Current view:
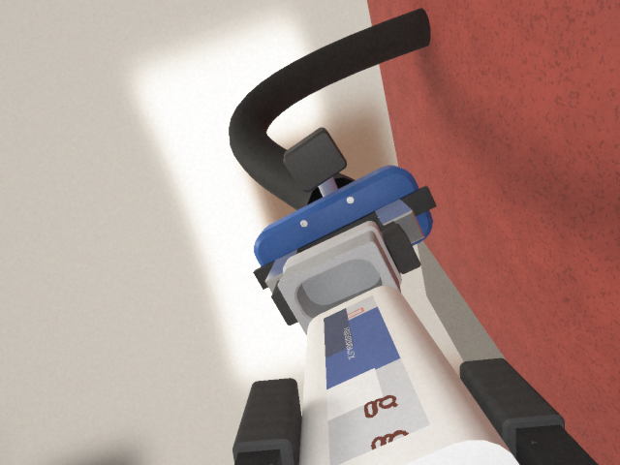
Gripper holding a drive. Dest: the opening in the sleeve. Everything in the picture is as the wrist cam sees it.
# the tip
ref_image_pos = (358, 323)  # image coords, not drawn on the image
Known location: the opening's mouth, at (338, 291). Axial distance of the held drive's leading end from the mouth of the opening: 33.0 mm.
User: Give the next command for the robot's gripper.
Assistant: Swing the drive's tail end 6° left and 7° to the far side, pivoting on its tip. Move the drive 8.4 mm left and 4.9 mm to the far side. Then slide it straight in.

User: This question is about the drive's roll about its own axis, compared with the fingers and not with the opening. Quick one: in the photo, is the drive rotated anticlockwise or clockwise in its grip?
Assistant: It's rotated anticlockwise in its grip.

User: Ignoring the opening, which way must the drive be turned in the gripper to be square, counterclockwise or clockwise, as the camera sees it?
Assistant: It must be turned clockwise in the gripper.
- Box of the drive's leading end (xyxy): [307, 286, 410, 360]
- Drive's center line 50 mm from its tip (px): (386, 427)
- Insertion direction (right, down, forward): [0.14, -0.28, 0.95]
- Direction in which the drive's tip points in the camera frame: [0.02, -0.16, 0.99]
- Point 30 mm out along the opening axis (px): (332, 329)
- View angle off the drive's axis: 24°
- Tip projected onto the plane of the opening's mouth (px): (359, 283)
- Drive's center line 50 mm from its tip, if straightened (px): (354, 451)
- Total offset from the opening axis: 9.7 mm
